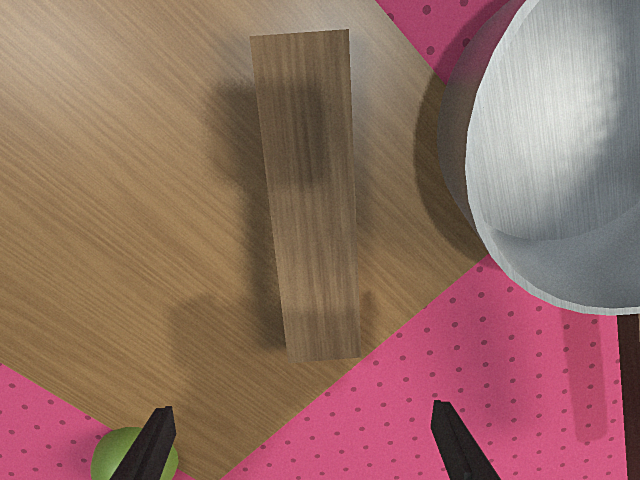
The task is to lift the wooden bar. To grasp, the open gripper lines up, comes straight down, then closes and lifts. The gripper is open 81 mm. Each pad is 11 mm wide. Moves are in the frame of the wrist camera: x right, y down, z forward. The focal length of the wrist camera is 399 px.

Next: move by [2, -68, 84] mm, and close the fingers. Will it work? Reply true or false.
true

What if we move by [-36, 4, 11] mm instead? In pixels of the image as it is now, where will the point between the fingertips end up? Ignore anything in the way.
[200, 413]

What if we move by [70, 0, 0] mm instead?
[528, 416]

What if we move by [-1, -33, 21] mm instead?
[305, 301]

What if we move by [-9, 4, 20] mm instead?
[281, 404]
